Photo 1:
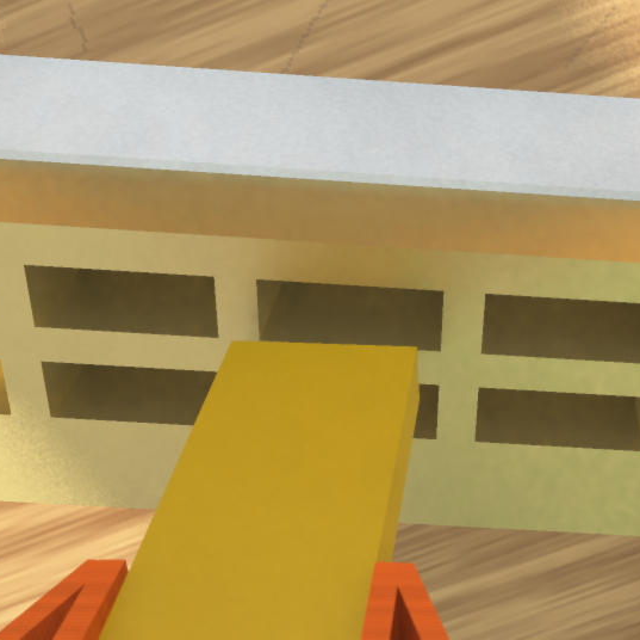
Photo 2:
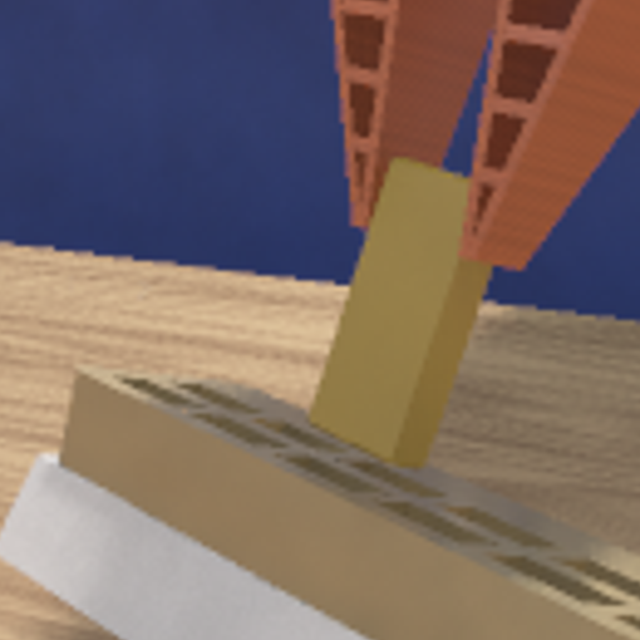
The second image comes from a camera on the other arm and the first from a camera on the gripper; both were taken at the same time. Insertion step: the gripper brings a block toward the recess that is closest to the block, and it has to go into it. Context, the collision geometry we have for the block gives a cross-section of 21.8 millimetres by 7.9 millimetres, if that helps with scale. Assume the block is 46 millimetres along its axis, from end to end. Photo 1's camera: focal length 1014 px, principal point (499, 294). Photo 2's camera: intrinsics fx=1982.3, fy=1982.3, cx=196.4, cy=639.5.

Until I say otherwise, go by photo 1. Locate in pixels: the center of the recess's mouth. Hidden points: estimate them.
(350, 316)

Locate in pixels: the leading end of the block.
(328, 366)

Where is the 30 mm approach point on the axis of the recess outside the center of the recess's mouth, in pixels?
(309, 473)

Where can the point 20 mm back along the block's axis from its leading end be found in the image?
(292, 485)

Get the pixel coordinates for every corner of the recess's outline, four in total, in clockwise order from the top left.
(256, 279), (443, 290), (440, 351), (259, 340)

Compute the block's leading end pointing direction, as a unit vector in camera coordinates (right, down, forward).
[0.05, -0.56, 0.83]

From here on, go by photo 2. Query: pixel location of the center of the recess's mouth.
(330, 473)

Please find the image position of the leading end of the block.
(363, 448)

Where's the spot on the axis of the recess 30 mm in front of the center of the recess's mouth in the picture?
(371, 294)

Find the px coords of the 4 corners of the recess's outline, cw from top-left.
(271, 453), (311, 456), (391, 494), (350, 491)

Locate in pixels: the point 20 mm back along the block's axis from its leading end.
(402, 331)

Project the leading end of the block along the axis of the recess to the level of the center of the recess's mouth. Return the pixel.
(356, 478)

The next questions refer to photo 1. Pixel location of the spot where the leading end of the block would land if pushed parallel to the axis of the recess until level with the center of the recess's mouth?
(334, 343)

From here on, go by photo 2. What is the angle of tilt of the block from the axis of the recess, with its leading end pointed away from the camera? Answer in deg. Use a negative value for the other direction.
-1

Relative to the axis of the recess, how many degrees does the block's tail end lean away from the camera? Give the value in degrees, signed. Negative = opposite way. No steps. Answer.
1

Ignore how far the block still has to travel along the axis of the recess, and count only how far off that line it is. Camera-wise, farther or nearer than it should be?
Farther

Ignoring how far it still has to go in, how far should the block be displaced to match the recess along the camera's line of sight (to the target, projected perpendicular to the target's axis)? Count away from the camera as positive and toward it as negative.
-1.1 mm

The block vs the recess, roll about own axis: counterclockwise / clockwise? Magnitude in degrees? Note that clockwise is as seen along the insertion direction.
3° counterclockwise

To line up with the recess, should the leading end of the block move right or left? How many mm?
4.4 mm left

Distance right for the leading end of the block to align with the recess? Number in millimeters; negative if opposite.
-4.4

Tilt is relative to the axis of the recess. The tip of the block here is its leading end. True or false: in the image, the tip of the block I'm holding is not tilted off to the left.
False

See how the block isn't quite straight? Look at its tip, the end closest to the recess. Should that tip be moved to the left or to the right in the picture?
Right

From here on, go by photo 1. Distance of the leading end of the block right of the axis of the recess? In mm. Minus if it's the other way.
-1.0

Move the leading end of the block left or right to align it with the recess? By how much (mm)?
1.0 mm right

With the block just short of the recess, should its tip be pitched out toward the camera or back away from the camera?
Back away from the camera

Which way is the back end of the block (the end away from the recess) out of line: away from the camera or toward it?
Away from the camera
